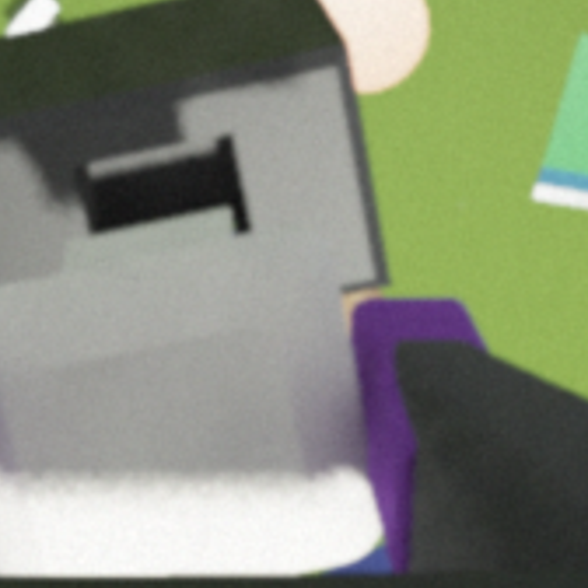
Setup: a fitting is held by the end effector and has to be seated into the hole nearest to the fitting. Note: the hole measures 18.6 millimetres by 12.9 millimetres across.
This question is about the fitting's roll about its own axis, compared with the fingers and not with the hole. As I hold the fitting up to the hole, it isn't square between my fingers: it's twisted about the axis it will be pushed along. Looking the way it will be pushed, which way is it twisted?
Counterclockwise

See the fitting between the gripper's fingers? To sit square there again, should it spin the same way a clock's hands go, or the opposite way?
It should spin the same way as a clock's hands, by 12°.

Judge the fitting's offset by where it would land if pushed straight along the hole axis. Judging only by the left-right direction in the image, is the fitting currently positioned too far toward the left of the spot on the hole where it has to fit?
Yes
